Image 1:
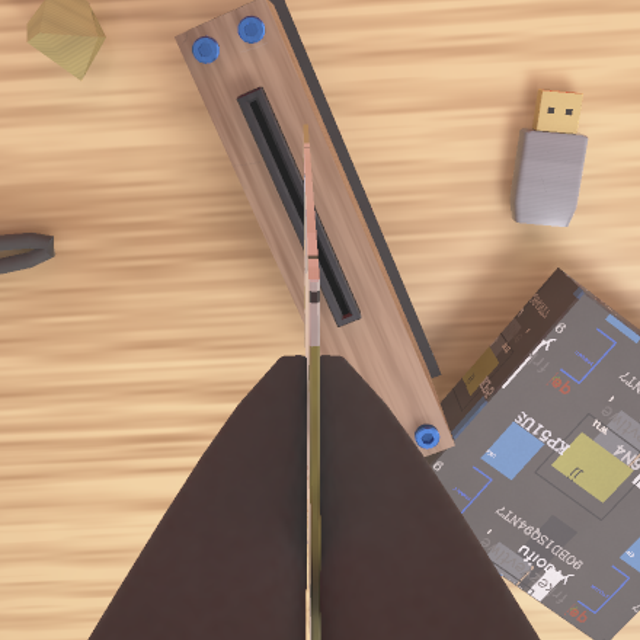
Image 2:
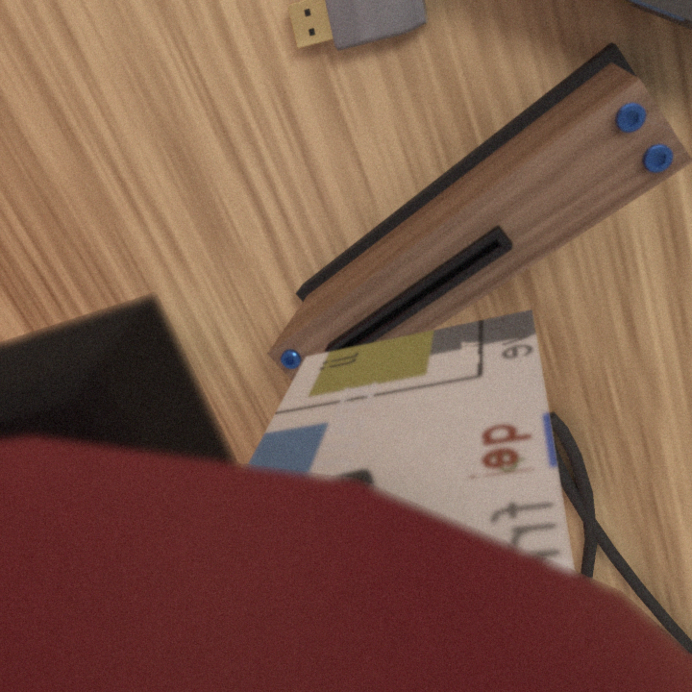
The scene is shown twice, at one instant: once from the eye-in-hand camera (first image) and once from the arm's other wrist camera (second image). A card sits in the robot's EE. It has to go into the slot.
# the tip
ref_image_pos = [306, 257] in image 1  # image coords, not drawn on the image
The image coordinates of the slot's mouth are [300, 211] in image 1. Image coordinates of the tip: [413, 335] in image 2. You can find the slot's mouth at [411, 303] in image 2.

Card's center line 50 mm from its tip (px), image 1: [310, 374]
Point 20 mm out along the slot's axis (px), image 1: [299, 233]
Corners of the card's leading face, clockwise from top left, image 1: [303, 131], [308, 131], [309, 374], [305, 374]
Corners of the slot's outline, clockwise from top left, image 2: [336, 351], [493, 243], [497, 248], [340, 355]
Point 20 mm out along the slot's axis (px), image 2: [399, 338]
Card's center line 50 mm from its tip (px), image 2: [381, 470]
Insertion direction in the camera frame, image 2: [0.22, -0.47, 0.85]
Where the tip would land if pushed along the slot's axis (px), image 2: [424, 295]
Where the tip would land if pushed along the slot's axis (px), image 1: [307, 229]
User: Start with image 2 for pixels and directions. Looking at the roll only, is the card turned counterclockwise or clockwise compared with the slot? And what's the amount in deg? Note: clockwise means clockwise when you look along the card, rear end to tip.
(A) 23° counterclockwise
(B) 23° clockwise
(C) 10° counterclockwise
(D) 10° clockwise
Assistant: B
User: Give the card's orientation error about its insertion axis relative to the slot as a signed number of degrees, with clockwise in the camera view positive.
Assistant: 23°
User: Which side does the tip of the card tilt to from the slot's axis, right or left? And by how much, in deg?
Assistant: Left, 1°
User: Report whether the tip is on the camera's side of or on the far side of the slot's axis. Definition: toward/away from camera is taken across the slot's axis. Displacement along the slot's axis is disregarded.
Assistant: Camera's side
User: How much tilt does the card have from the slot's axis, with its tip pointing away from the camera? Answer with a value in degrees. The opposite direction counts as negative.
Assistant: 2
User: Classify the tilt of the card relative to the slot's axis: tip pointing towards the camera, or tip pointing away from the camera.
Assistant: Away
